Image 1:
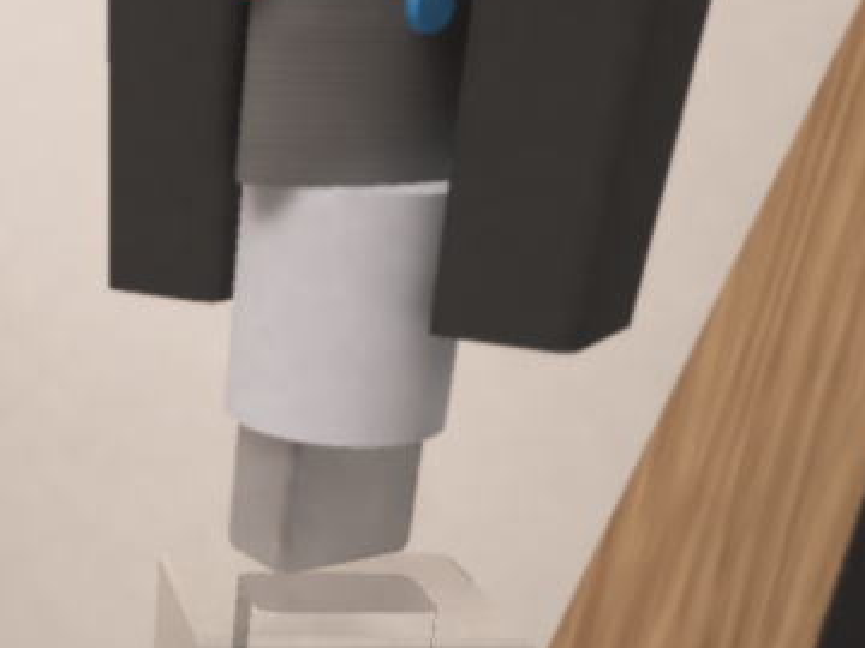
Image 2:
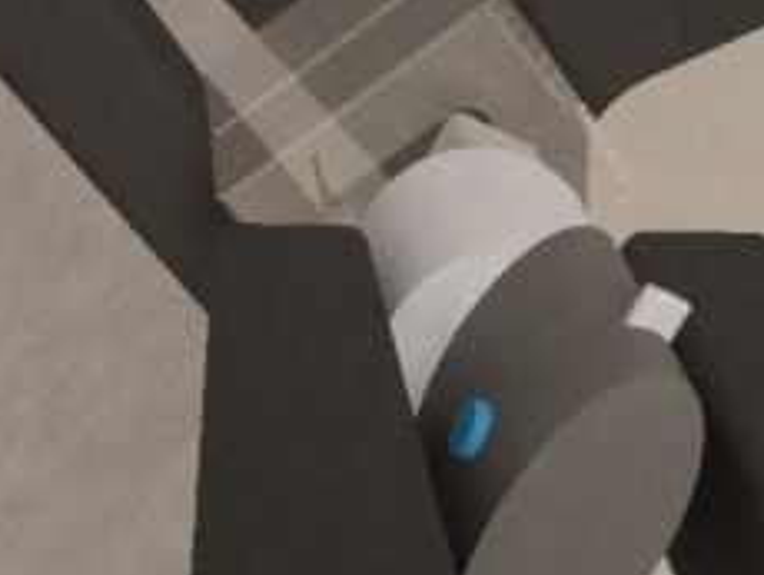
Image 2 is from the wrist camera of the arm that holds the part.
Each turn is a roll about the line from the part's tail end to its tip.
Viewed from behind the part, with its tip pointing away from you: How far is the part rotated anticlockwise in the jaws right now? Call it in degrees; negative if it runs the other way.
-25
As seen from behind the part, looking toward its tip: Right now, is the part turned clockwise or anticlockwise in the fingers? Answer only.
Clockwise
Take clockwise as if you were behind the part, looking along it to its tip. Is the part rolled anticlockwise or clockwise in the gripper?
Clockwise
